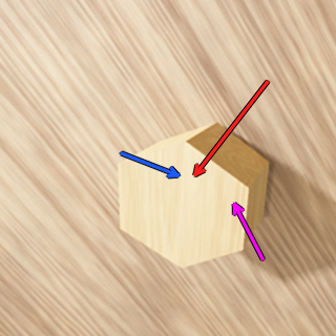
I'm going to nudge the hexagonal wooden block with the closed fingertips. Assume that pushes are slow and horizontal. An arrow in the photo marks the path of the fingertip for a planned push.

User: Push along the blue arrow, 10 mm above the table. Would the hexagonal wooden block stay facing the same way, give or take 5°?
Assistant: Yes.
